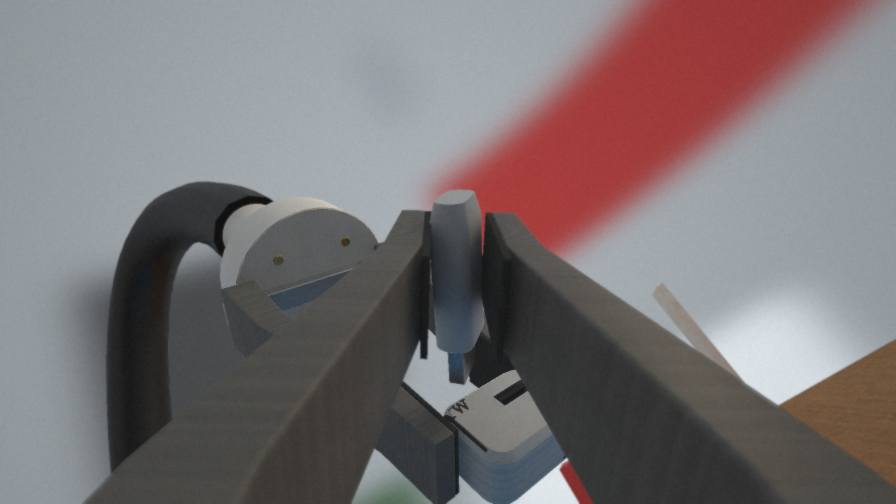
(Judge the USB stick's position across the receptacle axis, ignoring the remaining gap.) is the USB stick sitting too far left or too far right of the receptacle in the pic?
too far left
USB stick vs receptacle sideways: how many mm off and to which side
14.8 mm, left
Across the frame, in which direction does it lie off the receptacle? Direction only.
left
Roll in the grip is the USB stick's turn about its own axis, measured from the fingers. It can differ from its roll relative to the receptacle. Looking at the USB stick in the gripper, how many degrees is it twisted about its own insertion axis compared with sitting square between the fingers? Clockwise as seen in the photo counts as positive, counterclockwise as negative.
19°
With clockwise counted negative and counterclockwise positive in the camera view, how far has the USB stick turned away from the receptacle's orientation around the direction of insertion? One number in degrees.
+33°
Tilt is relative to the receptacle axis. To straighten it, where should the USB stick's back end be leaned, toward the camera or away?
It should be leaned toward the camera.
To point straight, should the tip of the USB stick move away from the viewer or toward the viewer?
away
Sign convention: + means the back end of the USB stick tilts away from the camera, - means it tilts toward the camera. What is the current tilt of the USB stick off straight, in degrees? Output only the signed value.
+2
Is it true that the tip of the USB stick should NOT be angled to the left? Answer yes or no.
no
